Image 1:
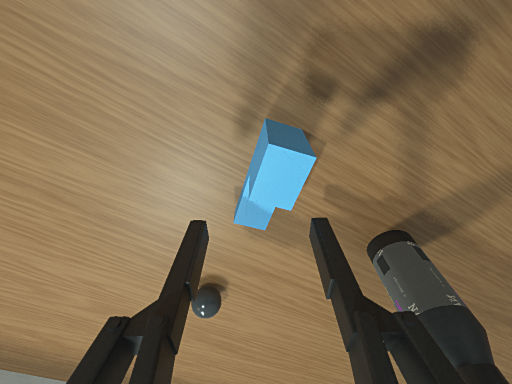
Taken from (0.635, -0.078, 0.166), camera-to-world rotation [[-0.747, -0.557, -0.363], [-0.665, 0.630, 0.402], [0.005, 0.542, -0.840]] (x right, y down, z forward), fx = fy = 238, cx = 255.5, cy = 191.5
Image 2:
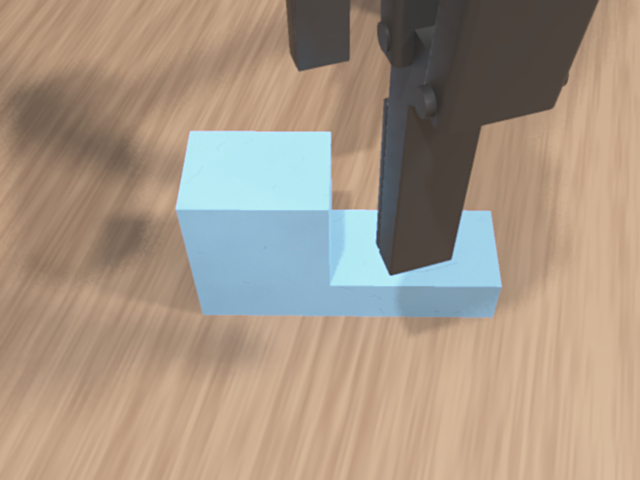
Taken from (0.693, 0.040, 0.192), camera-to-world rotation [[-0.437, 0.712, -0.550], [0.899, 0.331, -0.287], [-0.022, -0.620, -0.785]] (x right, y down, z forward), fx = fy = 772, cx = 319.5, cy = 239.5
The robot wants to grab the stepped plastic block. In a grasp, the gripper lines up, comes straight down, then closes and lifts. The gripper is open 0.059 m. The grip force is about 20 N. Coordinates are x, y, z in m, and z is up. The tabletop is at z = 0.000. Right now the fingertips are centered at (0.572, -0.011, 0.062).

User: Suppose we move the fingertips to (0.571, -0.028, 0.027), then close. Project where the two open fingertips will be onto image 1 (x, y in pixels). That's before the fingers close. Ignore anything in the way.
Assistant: (232, 181) and (319, 179)

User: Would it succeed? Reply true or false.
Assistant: true

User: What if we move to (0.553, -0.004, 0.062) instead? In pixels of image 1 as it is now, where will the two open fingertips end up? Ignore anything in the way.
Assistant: (226, 251) and (321, 249)

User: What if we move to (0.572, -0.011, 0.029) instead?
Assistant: (215, 197) and (300, 195)

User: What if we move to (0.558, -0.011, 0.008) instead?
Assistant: (233, 192) and (308, 190)

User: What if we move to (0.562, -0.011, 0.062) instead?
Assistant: (222, 238) and (321, 236)

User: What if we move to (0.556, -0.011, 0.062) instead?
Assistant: (230, 242) and (328, 240)

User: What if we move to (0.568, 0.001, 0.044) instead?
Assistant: (207, 224) and (295, 222)

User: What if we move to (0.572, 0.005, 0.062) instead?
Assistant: (192, 244) and (290, 242)

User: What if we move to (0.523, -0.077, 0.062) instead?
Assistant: (352, 205) and (462, 203)
